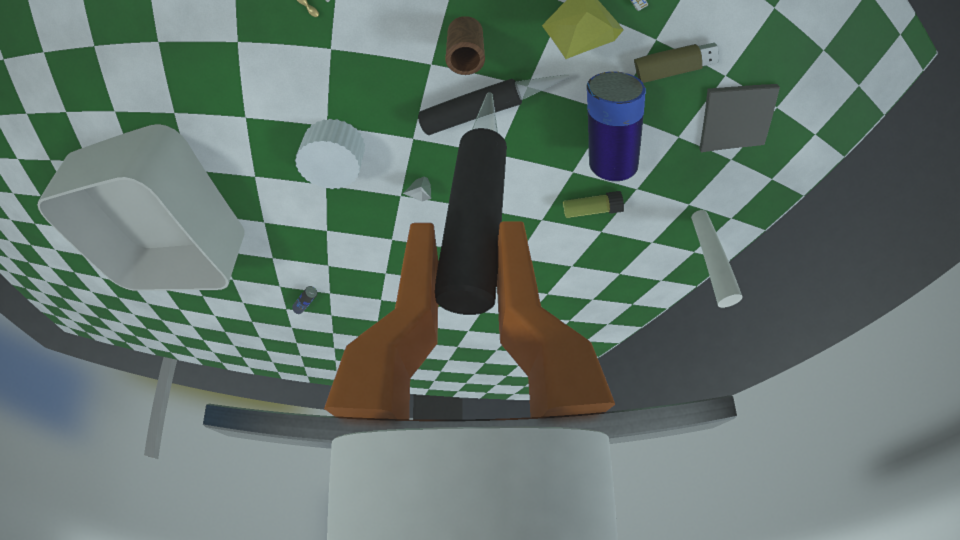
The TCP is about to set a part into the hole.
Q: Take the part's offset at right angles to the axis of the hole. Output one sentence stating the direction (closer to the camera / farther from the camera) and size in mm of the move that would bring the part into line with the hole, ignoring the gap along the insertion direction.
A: Move it 3.8 mm farther from the camera.

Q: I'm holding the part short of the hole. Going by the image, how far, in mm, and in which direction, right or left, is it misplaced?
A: 9.6 mm, right

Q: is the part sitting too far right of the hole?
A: yes

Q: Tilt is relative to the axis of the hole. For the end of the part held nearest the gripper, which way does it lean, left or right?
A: left

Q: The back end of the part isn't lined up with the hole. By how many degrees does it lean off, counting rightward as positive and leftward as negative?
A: -7°

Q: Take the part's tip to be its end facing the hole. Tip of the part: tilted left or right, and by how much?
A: Right by 7°
